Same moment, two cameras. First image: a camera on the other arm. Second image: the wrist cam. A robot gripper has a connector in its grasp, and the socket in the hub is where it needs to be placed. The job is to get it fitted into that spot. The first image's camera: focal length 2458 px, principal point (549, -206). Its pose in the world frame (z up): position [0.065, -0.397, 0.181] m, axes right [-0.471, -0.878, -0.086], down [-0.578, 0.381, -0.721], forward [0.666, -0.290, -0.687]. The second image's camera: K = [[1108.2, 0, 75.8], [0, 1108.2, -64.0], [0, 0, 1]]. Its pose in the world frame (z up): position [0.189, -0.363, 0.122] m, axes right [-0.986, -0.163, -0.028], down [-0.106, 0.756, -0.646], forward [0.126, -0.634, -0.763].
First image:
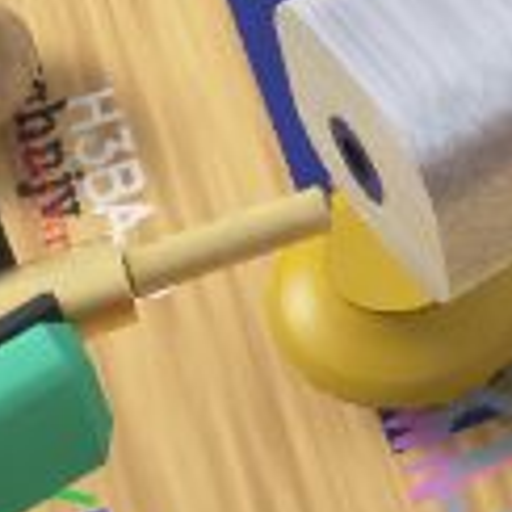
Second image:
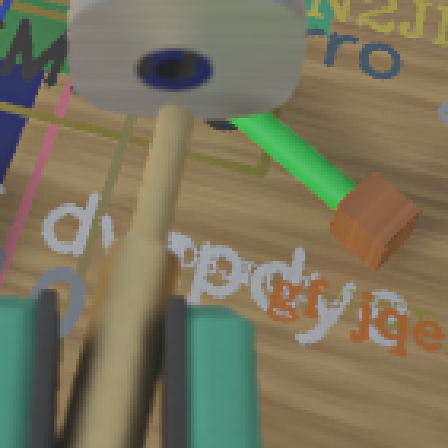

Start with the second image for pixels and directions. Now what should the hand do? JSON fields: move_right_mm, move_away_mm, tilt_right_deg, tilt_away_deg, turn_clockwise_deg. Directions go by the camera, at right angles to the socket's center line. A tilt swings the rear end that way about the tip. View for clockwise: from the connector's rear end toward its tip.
{"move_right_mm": -0.4, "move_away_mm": -3.1, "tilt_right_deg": 11, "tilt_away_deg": 5, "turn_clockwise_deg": 0}
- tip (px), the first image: (330, 206)
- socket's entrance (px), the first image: (356, 159)
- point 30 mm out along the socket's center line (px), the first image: (36, 347)
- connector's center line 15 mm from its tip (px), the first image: (159, 265)
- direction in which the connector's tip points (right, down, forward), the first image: [0.92, -0.28, 0.28]
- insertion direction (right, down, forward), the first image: [0.82, -0.44, 0.36]
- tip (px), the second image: (178, 112)
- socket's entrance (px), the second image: (174, 70)
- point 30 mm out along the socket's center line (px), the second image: (176, 342)
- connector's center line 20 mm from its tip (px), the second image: (140, 276)
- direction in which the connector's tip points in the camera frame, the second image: [0.25, -0.70, 0.67]
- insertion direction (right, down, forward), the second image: [0.05, -0.76, 0.64]
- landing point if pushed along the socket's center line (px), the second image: (177, 85)
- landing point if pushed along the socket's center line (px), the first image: (365, 186)
